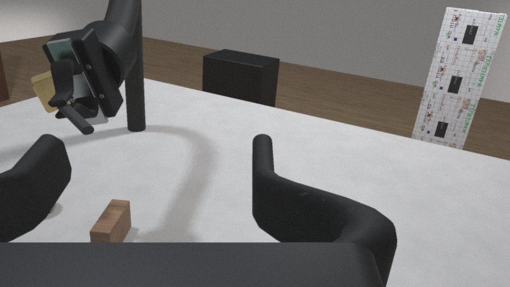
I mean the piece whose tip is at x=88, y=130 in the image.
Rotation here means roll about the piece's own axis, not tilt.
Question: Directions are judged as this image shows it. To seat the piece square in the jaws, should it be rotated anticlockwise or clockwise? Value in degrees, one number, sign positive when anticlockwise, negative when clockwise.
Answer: 18
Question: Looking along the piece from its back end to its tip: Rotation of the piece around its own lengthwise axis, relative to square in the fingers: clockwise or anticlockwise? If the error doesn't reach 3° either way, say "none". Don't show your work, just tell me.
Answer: anticlockwise
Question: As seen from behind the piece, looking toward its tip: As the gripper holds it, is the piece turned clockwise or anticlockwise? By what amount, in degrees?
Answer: 18° anticlockwise
